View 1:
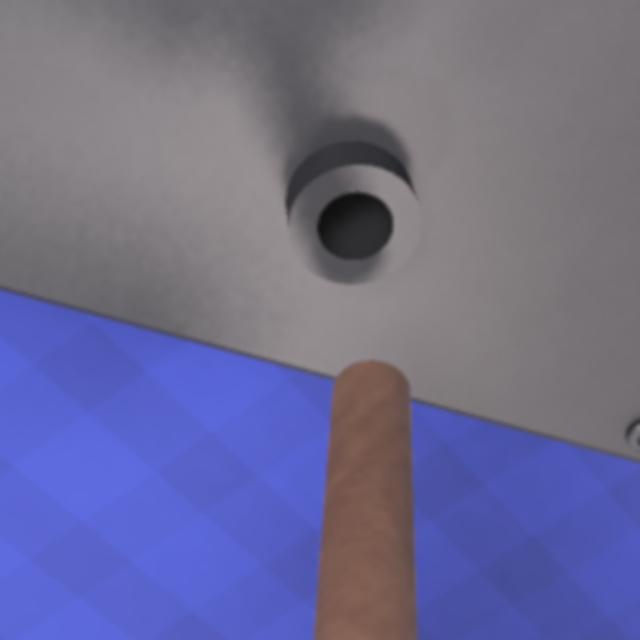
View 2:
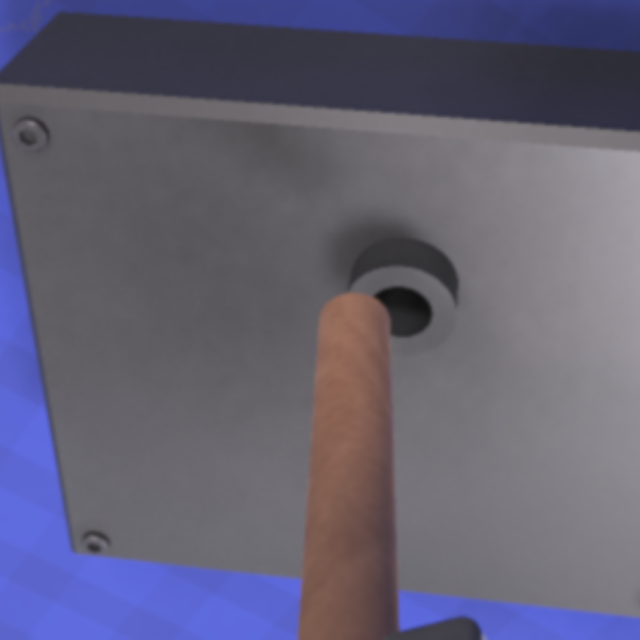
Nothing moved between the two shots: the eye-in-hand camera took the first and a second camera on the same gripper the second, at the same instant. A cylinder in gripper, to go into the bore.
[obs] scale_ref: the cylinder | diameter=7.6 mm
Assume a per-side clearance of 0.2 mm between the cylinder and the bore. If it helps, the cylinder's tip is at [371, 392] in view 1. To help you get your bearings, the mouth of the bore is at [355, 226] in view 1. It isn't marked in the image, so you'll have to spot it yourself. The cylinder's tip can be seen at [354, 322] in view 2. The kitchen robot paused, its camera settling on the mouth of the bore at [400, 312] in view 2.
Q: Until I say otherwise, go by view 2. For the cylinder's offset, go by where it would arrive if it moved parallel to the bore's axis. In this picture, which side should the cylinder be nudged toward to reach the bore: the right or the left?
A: It should be nudged toward the right.
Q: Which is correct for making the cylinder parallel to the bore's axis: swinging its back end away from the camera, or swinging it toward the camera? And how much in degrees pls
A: Away, 3.3°
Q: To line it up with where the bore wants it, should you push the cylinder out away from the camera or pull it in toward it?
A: Push out
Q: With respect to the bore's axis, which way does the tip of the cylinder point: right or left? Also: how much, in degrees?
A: Left, 6.4°
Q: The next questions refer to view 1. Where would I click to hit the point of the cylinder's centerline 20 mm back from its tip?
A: [367, 540]
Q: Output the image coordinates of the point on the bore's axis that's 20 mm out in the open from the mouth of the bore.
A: [378, 331]
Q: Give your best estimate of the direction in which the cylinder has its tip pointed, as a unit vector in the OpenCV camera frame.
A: [-0.01, -0.46, 0.89]
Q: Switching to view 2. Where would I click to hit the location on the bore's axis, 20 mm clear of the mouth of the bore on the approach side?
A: [383, 430]
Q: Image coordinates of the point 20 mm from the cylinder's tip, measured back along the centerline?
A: [351, 458]
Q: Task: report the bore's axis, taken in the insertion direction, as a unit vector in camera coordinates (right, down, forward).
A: [0.11, -0.49, 0.86]
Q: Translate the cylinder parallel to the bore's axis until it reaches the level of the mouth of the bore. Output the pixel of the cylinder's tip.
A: [369, 244]
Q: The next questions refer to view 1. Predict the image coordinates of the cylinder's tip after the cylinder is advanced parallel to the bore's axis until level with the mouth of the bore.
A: [356, 313]
